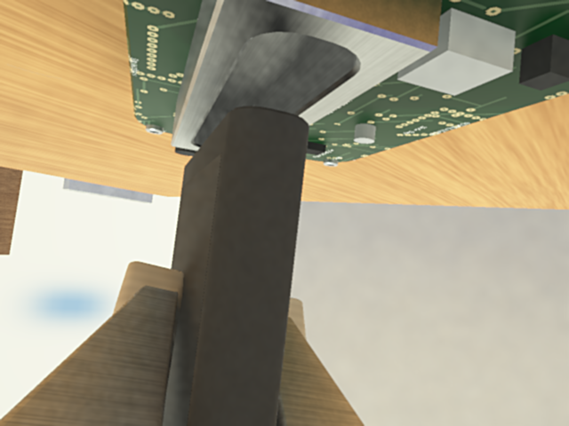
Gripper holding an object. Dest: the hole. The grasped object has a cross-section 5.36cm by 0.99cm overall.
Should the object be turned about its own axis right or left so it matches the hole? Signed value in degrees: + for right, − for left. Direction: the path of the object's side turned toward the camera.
-1
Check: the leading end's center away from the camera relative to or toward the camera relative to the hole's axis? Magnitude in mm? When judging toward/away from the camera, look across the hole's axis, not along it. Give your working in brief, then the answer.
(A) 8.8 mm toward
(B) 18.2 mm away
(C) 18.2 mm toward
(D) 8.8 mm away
Leading end at (228, 151), hole at (246, 119)
Gap along the axis ≈ 3.4 mm
Pushed straight in, it lands at (230, 131)
Its miss has a component of 14.5 px away from the camera
Scale that way ≈ 1.65 px/mm
Offset = 14.5 / 1.65 = 8.8 mm
Answer: D
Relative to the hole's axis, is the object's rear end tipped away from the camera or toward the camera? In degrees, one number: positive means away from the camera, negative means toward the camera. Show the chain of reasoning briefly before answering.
If it were straight, the object would be seen about 78° from end-on
It's seen about 78° from end-on
Its rear end leans 78 - 78 = 0°
Answer: 0
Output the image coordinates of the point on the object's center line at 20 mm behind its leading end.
(213, 267)
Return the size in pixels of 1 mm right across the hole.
6.6
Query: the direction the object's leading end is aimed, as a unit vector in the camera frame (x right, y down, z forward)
[0.11, -0.99, 0.07]
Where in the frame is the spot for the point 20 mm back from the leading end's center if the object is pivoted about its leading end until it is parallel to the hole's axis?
(213, 267)
